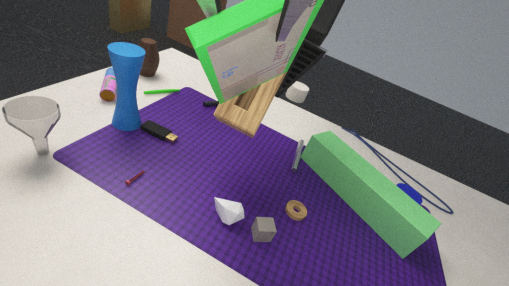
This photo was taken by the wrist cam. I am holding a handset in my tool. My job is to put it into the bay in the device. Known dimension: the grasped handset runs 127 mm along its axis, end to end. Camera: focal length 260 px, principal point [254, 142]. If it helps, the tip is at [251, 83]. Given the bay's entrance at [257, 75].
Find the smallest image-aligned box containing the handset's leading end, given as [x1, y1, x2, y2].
[217, 64, 284, 102]
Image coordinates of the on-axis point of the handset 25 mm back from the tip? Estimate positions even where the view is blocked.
[252, 75]
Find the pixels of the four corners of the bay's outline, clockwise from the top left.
[268, 40], [280, 46], [247, 110], [234, 104]
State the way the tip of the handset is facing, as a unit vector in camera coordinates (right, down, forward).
[-0.04, 0.05, 1.00]
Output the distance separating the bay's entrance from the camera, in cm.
27.0 cm
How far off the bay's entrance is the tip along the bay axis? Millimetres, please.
Can't tell exactly at this size: probably 13 to 41 mm. A closer look would settle it.
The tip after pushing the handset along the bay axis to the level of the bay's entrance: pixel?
[250, 88]
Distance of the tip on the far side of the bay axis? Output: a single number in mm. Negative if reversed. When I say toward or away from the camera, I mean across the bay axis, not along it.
-14.4
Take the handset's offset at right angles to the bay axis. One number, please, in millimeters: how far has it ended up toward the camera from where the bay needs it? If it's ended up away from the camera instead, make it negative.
+14.4 mm
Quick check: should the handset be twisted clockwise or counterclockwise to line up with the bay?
counterclockwise
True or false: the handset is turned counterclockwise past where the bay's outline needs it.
False
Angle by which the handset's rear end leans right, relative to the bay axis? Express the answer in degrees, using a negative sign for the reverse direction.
0
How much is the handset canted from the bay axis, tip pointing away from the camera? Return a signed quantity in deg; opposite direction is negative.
0
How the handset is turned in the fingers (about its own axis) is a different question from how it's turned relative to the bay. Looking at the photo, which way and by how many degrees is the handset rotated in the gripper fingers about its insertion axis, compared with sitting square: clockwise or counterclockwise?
counterclockwise, 30°
